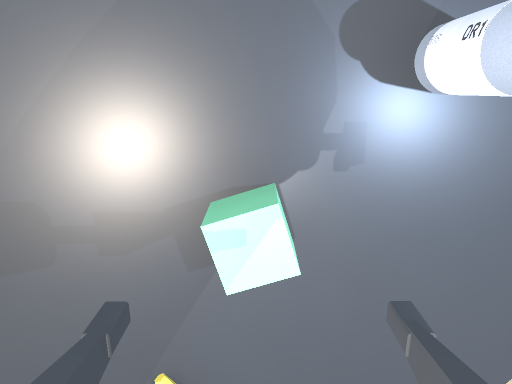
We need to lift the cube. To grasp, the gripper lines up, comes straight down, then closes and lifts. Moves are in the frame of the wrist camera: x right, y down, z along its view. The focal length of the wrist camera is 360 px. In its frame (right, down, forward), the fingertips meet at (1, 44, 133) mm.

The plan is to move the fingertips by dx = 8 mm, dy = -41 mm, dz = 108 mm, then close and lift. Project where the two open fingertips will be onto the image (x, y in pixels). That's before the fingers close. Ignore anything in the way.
(198, 196) and (339, 196)

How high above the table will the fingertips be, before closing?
31 mm

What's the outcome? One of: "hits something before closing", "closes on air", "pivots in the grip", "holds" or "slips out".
slips out

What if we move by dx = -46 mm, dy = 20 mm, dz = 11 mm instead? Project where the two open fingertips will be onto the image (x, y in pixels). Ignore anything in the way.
(25, 352) and (261, 352)

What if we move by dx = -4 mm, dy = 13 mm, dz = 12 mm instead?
(129, 333) and (364, 333)

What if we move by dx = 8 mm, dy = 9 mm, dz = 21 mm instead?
(166, 317) and (388, 317)

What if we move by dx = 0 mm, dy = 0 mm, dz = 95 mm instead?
(182, 261) and (332, 261)

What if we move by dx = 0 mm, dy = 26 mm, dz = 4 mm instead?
(133, 377) and (382, 376)

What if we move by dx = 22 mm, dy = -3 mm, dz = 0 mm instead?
(189, 304) and (445, 304)
